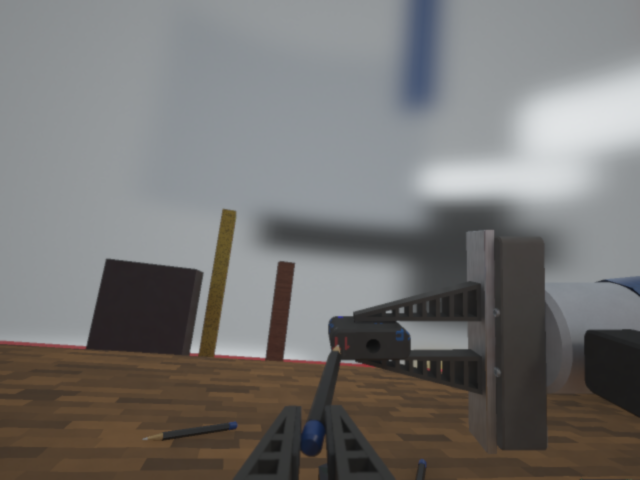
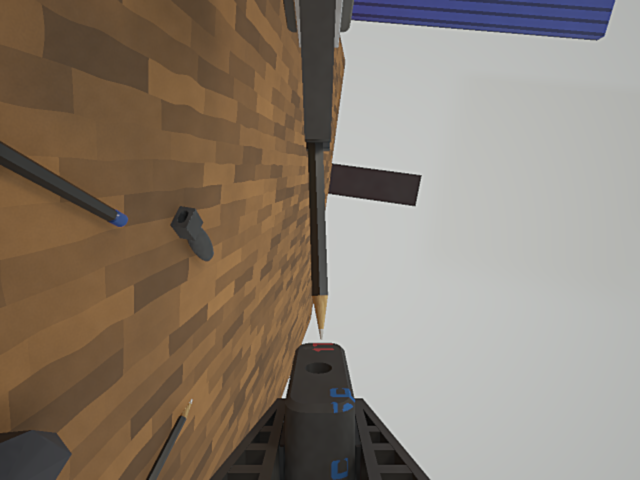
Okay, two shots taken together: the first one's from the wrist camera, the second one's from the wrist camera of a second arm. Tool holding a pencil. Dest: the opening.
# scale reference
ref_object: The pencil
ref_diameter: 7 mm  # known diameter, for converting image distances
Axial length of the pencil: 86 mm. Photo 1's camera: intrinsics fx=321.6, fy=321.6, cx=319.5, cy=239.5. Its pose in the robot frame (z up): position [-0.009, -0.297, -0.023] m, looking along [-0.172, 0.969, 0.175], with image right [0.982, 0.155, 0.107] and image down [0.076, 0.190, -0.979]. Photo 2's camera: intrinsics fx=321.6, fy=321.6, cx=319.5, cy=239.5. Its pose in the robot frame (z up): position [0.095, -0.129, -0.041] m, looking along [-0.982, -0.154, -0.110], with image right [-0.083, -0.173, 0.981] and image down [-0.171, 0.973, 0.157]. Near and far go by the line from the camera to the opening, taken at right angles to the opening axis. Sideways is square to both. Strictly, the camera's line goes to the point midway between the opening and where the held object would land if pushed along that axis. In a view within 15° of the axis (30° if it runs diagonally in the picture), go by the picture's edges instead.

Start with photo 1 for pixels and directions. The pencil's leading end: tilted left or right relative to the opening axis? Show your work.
Leading end at [337, 345]
50 mm back along its center line: [326, 388]
If it were straight, that would be at [347, 384]
The difference has a component of 21.4 px left
At about 2.52 px/mm, that's 21.4 / 2.52 = 8.5 mm
Its tail end leans asin(8.5 / 50) = 10° that way, so its leading end points right
Answer: Right
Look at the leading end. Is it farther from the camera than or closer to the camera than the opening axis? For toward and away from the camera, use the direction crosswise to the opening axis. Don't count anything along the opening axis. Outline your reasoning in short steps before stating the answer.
Photo 1: leading end at [337, 345], opening at [373, 346]
Photo 2: leading end at [321, 339], opening at [318, 367]
Let g be the gap along the axis, d the offset away from photo 1's camera, and s the offset to the right in photo 1
s ≈ -18.0 mm
In photo 1 it looks -9.8 mm out along the axis: 0.34 g + 0.93 d + 0.13 s = -9.8
In photo 2 it looks 9.3 mm out along the axis: 0.92 g - 0.15 d - 0.36 s = 9.3
Solving: g = 1.7 mm, d = -8.6 mm
Answer: Closer
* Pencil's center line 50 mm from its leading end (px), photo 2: [317, 205]
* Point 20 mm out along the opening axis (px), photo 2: [318, 301]
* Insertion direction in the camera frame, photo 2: [0.00, 1.00, 0.02]
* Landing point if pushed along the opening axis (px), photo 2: [321, 344]
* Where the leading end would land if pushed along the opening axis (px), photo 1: [337, 344]
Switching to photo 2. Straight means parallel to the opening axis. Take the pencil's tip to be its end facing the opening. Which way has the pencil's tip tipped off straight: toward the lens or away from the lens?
Toward the lens, by 10°.
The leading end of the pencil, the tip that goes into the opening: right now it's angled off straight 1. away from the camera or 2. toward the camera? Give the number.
2
